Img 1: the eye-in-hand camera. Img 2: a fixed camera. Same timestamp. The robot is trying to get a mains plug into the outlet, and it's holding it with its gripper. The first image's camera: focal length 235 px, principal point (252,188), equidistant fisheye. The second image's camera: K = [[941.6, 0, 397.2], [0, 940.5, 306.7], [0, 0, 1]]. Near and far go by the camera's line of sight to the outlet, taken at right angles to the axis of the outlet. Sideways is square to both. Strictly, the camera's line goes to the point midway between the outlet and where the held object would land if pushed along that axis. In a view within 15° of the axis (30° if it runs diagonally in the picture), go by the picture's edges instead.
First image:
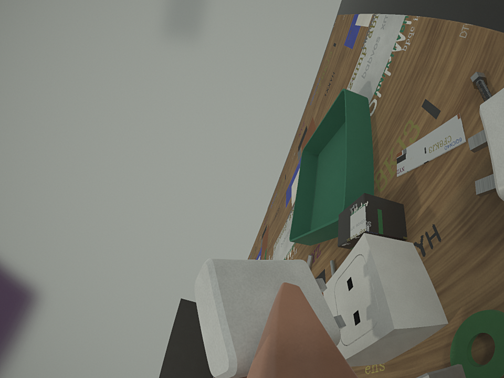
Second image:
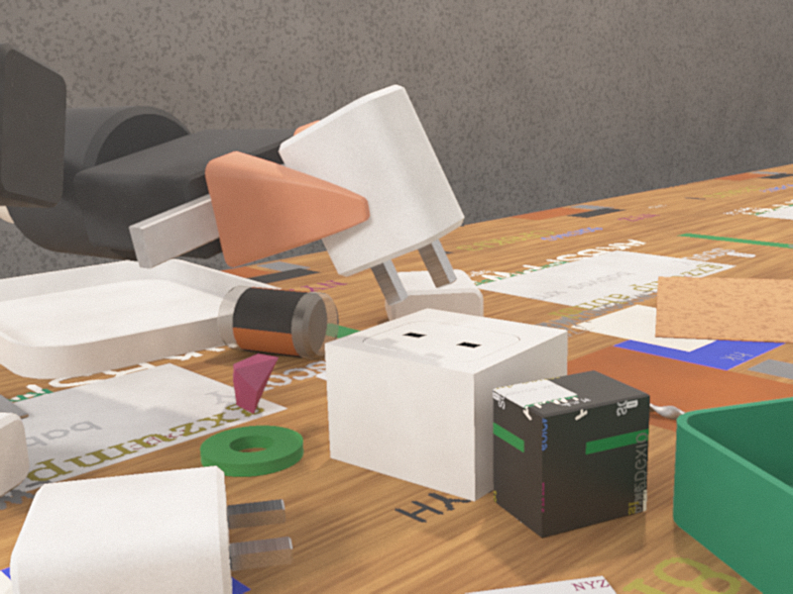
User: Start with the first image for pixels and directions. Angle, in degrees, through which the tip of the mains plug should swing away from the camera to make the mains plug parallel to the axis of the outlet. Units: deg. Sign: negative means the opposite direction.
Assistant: -21
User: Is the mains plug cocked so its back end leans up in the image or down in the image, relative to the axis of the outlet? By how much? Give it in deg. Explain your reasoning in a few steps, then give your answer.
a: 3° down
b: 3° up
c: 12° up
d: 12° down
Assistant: Tip at (332,303)
50 mm back along its center line: (240,317)
If it were straight, that would be at (231,287)
The difference has a component of 25.1 px down in the image
At about 2.34 px/mm, that's 25.1 / 2.34 = 10.7 mm
Its back end leans asin(10.7 / 50) = 12° that way, so its tip points up in the image
Final answer: d
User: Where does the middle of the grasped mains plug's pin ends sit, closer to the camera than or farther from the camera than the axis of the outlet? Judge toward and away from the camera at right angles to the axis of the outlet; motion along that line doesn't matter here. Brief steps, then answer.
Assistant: The first image: tip at (332,303), outlet at (353,300)
The second image: tip at (422,293), outlet at (441,339)
Let g be the gap along the axis, d the offset away from the first image's camera, and s the offset downward in the first image
s ≈ 2.4 mm
In the first image it looks 10.3 mm out along the axis: 0.84 g + 0.54 d - 0.01 s = 10.3
In the second image it looks -5.7 mm across the axis (right is positive): 0.93 d - 0.36 s = -5.7
Solving: g = 15.6 mm, d = -5.2 mm
Final answer: closer
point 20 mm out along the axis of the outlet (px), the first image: (320,297)
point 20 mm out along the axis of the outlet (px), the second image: (440,280)
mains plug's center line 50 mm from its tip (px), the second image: (355,152)
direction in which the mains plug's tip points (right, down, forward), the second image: [0.43, 0.89, 0.13]
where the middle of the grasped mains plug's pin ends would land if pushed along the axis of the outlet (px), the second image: (423,339)
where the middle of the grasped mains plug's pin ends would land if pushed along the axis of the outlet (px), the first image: (358,305)
